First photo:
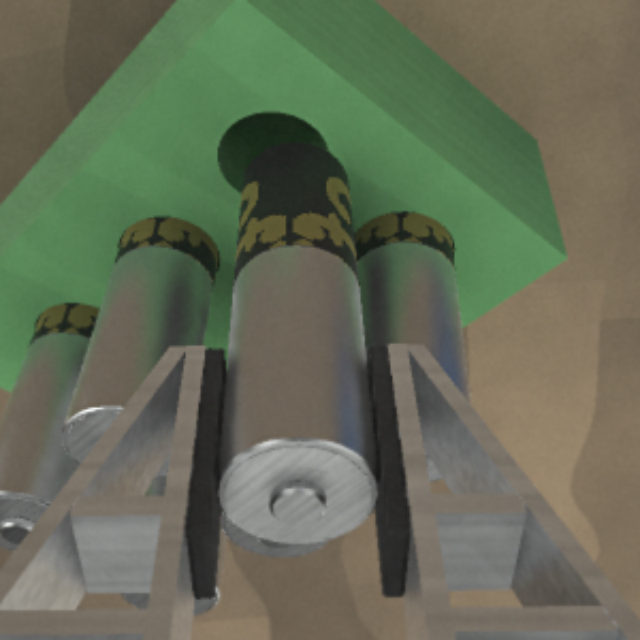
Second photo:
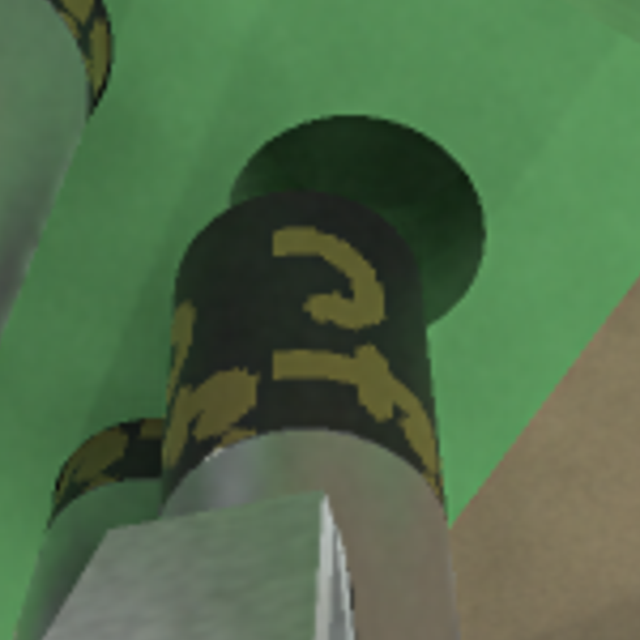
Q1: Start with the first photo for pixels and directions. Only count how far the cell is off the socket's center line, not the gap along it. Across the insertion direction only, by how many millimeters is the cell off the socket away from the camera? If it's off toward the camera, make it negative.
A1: +3.6 mm
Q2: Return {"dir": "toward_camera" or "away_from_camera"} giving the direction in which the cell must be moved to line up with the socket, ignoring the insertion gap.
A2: {"dir": "toward_camera"}
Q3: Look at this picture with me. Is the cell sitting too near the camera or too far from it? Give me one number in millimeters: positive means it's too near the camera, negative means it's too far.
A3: -3.6 mm
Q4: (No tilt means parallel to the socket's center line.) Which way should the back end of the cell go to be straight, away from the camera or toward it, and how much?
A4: Away from the camera, 5 degrees.
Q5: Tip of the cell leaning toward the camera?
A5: No
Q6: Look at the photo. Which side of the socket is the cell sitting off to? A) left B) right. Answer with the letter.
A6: B
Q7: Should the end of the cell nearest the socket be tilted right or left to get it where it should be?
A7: right
